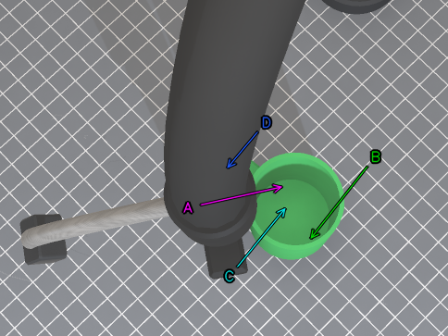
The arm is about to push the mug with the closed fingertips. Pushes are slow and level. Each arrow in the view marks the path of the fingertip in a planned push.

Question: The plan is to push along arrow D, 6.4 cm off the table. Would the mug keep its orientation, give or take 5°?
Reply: No
